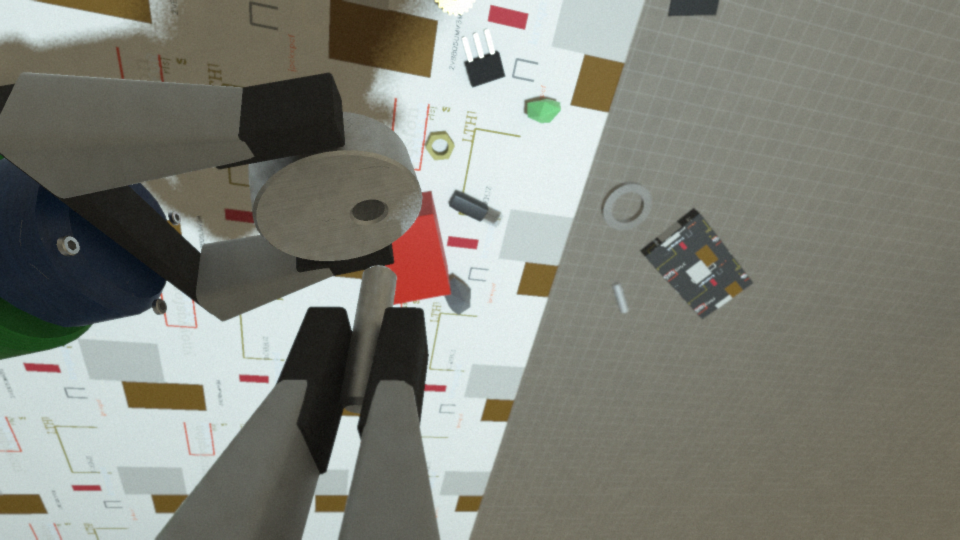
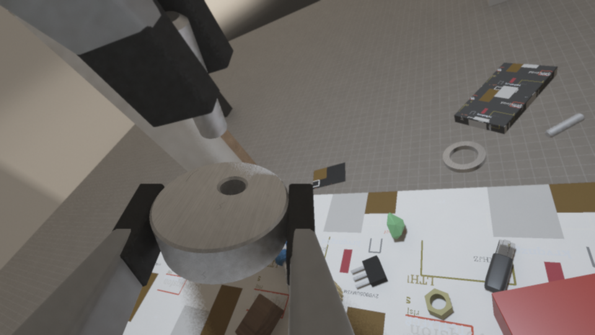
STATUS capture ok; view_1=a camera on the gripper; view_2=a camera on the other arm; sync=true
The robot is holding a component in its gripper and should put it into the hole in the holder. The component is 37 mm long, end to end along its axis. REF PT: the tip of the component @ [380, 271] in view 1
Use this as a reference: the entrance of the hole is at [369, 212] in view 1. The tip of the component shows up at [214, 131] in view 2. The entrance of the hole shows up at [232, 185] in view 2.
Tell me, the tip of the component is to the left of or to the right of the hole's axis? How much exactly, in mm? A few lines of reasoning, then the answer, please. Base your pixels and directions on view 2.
Tip at [214, 131], hole at [232, 185]
Gap along the axis ≈ 23.1 mm
Pushed straight in, it lands at [224, 186]
Its miss has a component of 8.7 px to the left
Scale that way ≈ 2.75 px/mm
Offset = 8.7 / 2.75 = 3.2 mm
Answer: 3.2 mm left
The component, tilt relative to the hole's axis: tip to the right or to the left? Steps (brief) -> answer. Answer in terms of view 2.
Tip at [214, 131]
10 mm back along its center line: [204, 108]
If it were straight, that would be at [209, 102]
The difference has a component of 5.7 px to the left
At about 3.41 px/mm, that's 5.7 / 3.41 = 1.7 mm
Its back end leans asin(1.7 / 10) = 10° that way, so its tip points to the right
Answer: Right
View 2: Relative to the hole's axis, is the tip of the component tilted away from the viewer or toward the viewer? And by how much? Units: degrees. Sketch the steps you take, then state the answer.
If it were straight, the component would be seen about 63° from end-on
It's seen about 47° from end-on
Its back end leans 63 - 47 = 16° toward the viewer, so its tip points away from the viewer
Answer: 16° away
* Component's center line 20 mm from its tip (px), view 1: [369, 339]
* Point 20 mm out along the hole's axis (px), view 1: [384, 266]
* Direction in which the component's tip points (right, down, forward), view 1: [0.00, -0.83, 0.56]
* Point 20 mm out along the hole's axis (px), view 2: [225, 138]
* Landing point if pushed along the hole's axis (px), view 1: [363, 207]
